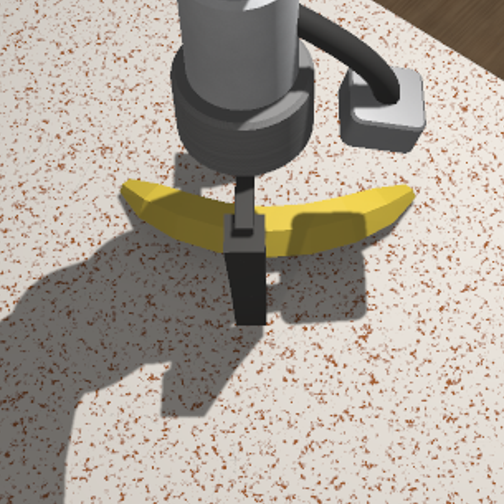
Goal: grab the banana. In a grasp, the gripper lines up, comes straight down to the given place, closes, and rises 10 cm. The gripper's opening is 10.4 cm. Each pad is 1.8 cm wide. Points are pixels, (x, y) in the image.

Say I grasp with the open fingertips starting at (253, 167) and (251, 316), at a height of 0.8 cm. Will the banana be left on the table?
No.
